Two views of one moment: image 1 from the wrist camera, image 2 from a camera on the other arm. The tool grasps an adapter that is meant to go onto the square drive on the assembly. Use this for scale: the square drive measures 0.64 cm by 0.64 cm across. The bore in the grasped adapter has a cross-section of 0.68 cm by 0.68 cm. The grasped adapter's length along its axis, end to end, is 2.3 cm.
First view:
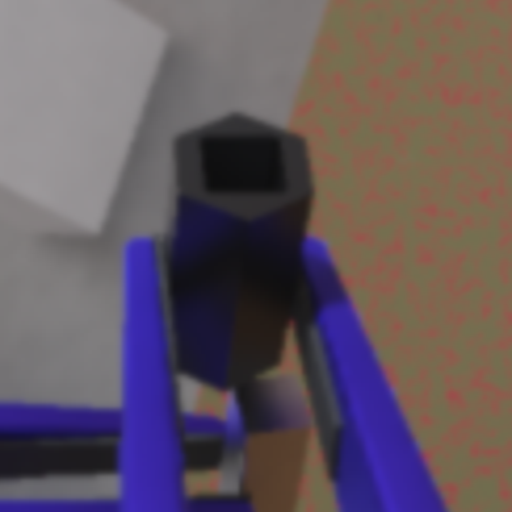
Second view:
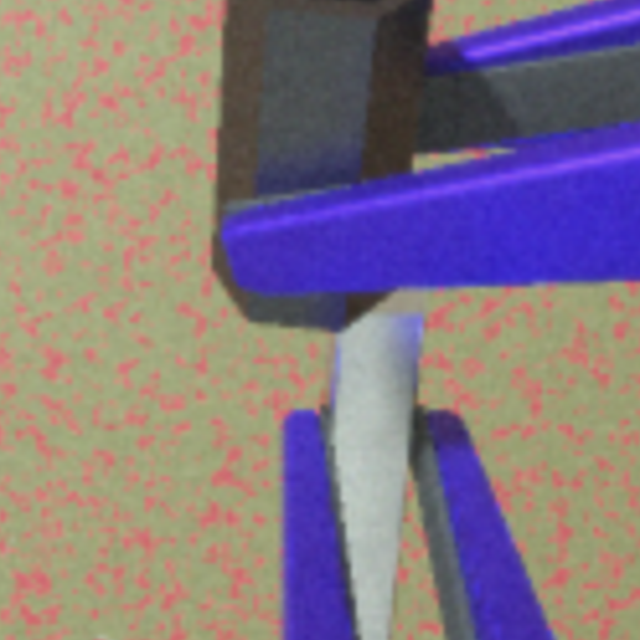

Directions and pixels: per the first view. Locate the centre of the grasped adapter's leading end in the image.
(218, 340)

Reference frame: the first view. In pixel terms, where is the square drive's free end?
(271, 403)

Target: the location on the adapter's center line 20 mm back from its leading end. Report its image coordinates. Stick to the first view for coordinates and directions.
(239, 190)

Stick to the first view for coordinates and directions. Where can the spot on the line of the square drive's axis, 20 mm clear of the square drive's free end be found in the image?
(293, 255)

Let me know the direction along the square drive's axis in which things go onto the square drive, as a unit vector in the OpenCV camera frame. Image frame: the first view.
[0.01, 0.67, 0.74]

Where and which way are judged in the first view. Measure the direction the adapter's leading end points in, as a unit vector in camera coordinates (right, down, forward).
[-0.01, 0.65, 0.76]

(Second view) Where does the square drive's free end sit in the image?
(378, 287)

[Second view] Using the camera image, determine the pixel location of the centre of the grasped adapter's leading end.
(303, 283)

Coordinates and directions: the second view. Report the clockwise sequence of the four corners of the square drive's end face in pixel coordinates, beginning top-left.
(331, 261), (419, 261), (428, 314), (336, 314)

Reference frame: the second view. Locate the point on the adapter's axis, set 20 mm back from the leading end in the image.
(326, 18)

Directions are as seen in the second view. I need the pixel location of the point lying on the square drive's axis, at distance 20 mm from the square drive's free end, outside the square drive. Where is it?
(401, 36)

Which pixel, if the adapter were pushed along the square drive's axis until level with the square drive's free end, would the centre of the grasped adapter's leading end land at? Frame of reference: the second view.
(301, 320)

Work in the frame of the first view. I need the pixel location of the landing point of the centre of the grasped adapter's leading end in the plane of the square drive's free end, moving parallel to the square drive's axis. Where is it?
(215, 362)

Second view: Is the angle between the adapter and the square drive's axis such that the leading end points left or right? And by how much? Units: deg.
left, 1°

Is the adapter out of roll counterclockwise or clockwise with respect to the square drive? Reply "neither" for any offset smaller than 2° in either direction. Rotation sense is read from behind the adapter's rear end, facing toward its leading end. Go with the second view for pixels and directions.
clockwise

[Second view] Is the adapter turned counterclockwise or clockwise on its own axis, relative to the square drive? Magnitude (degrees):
clockwise, 9°

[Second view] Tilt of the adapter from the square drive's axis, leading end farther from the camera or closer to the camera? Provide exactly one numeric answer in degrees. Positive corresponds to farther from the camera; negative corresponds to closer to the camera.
-1

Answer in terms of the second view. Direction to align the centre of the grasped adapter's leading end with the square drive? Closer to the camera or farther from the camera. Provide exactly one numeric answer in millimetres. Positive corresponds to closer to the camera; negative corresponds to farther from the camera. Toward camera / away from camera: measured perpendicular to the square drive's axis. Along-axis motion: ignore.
-4.5

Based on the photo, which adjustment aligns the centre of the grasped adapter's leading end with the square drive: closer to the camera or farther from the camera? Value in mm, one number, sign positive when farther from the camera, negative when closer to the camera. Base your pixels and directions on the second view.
4.5

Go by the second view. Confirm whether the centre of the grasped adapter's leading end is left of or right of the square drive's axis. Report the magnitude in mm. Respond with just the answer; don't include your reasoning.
left, 5.2 mm

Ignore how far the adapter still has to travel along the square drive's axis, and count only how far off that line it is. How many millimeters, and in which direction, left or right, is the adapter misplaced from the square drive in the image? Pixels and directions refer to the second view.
5.2 mm, left

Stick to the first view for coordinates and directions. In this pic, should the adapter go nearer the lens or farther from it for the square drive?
Nearer

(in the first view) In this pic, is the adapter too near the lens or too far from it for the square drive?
Too far
